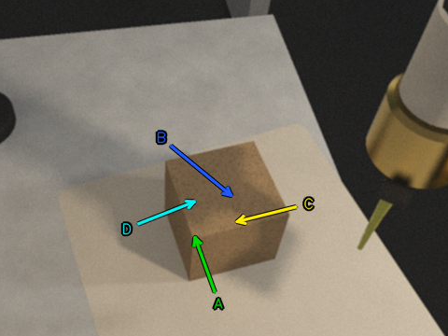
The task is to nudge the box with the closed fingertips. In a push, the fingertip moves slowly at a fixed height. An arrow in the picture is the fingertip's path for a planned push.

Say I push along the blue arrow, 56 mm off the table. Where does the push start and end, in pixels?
From (171, 146) to (231, 195)

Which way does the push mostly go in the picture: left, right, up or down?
right

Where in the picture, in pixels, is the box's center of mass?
(221, 211)

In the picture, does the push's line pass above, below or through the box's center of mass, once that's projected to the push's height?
Above it

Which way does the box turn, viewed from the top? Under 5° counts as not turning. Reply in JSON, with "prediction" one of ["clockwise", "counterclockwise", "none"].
{"prediction": "clockwise"}
